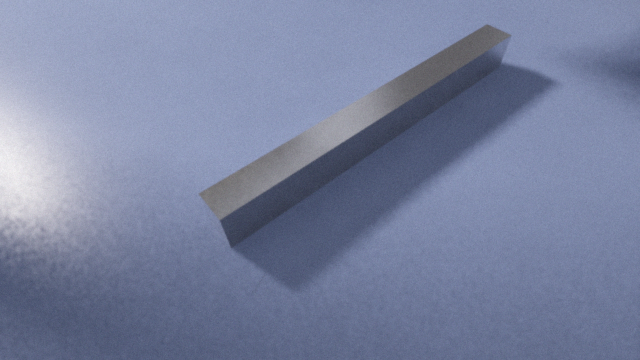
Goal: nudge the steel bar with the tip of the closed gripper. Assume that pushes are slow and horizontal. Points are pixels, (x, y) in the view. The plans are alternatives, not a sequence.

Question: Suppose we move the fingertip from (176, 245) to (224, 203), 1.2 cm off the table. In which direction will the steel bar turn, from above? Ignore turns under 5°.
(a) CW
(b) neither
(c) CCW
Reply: b

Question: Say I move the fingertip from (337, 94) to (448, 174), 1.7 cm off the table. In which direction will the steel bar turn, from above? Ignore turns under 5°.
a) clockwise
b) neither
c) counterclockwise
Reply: c

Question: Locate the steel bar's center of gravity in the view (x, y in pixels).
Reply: (380, 117)

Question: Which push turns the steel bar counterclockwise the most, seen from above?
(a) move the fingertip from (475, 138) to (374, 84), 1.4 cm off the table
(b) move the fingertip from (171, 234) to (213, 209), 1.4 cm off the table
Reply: (a)
